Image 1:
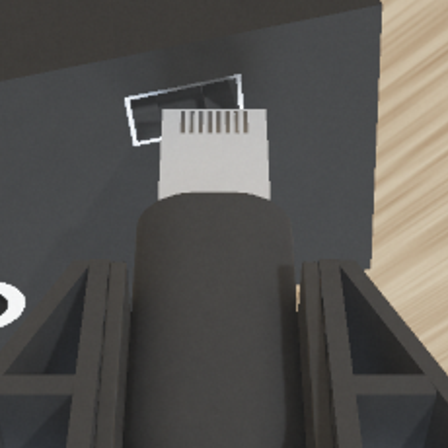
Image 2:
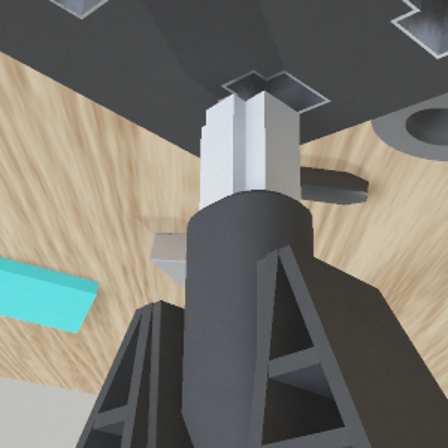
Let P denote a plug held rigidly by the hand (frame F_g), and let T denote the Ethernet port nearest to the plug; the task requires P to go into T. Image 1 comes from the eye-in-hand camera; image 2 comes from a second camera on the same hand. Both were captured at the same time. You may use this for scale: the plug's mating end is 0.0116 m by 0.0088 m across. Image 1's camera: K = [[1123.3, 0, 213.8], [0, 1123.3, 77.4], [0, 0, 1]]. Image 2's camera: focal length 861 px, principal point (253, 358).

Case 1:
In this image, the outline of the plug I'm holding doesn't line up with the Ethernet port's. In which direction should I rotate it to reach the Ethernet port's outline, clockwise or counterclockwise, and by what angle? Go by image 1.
Counterclockwise, 4.7°.

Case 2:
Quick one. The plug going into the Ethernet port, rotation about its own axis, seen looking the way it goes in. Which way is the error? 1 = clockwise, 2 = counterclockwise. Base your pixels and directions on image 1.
1

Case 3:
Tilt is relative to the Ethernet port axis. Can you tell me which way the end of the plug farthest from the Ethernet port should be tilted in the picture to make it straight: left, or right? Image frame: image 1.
Right

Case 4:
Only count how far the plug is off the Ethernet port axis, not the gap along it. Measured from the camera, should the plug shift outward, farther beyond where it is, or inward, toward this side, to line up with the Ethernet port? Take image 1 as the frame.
Inward

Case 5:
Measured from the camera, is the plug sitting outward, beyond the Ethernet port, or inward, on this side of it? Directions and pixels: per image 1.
Outward

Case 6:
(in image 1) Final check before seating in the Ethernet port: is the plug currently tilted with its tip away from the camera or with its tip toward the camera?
It is tilted with its tip 4.6° away from the camera.

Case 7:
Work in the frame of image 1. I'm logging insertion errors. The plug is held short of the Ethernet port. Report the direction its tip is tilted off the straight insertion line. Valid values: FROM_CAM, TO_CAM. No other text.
FROM_CAM

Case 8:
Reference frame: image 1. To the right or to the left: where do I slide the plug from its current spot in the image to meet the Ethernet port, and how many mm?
To the left, 3 mm

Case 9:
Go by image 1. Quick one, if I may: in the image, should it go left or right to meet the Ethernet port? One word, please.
left

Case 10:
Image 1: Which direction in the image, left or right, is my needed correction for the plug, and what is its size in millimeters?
Left, 3 mm
